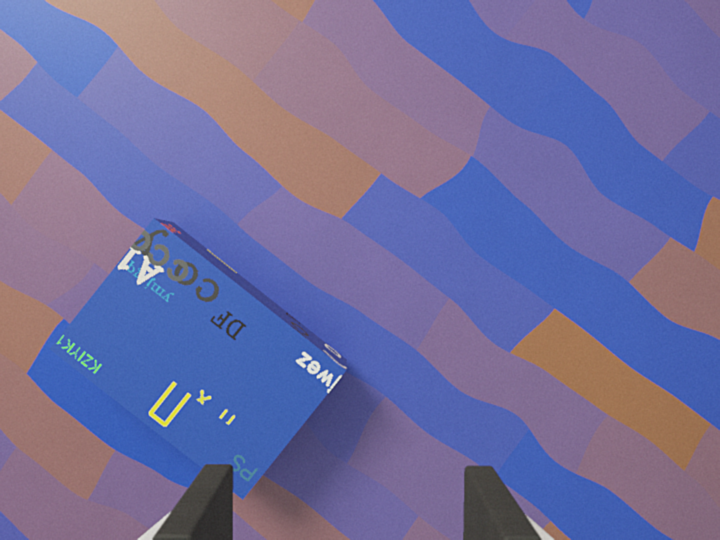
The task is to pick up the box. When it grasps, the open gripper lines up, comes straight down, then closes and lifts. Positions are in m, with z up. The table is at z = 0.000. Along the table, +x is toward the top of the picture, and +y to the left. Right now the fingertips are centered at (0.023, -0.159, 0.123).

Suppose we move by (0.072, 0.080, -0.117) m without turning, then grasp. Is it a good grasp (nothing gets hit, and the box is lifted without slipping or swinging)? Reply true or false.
false

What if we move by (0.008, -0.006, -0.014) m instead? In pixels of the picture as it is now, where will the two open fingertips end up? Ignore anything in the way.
(263, 462) and (471, 463)
